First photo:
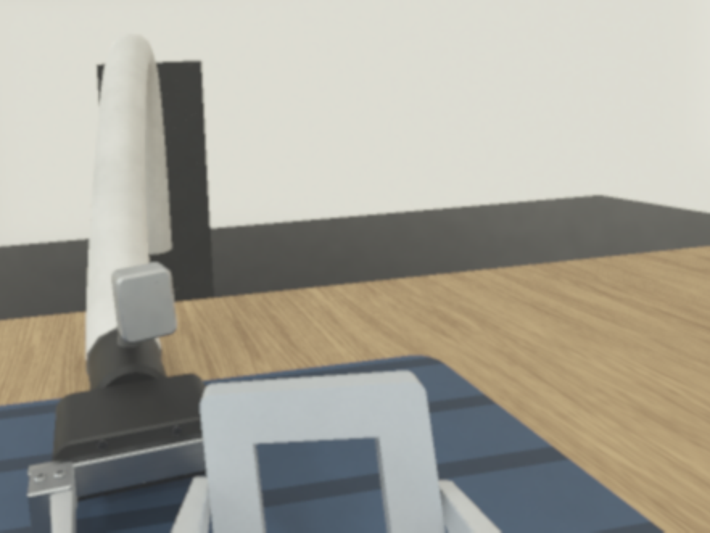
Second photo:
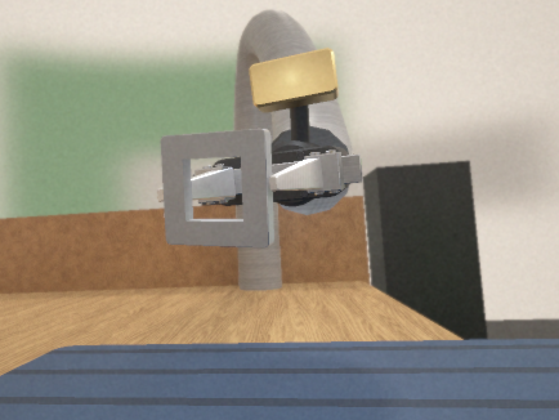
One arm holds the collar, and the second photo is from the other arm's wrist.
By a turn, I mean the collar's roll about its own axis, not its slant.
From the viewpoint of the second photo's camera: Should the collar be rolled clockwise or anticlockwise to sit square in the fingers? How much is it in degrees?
anticlockwise, 4°

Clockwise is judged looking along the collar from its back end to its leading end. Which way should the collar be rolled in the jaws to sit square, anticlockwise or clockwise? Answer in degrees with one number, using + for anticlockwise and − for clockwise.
-4
